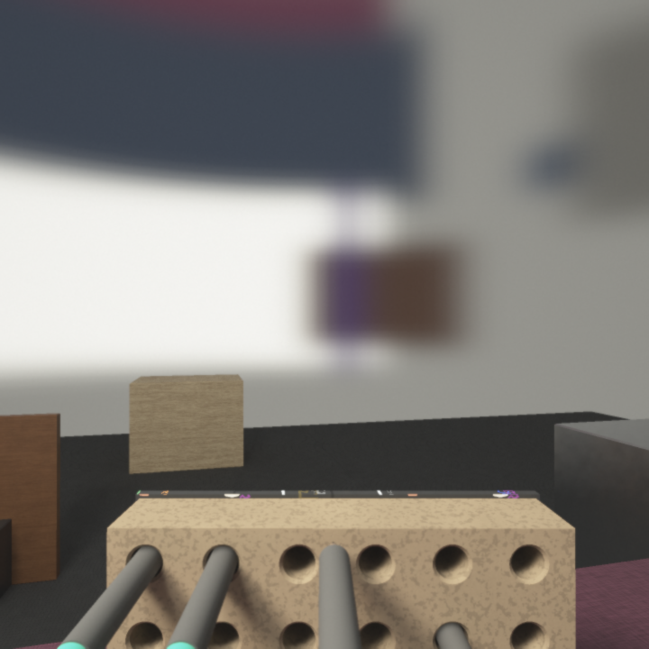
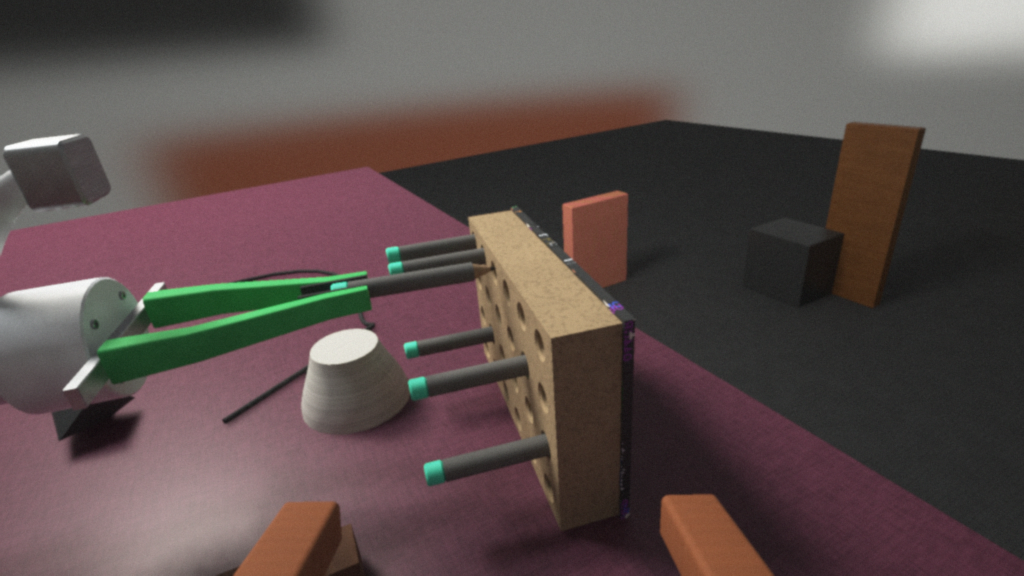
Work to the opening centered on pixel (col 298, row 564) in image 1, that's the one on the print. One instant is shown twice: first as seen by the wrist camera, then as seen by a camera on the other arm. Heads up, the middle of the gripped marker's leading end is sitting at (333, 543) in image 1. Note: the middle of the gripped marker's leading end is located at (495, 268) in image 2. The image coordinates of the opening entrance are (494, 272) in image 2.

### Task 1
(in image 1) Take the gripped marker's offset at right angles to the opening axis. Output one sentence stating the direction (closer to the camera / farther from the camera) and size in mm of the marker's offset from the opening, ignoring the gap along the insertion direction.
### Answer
The marker is 9 mm closer to the camera.
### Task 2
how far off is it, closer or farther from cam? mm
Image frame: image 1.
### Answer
closer, 9 mm
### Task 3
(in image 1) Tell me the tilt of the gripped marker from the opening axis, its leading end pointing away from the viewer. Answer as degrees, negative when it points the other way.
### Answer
1
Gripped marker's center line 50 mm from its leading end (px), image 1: (338, 618)
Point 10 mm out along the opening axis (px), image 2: (478, 275)
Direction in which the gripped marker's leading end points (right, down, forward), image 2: [0.96, -0.17, 0.20]
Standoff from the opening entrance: 2 mm
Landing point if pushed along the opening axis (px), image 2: (498, 267)
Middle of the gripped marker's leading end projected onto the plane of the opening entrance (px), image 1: (333, 541)
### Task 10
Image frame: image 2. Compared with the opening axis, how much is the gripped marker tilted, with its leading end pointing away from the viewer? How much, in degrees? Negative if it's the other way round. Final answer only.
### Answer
0
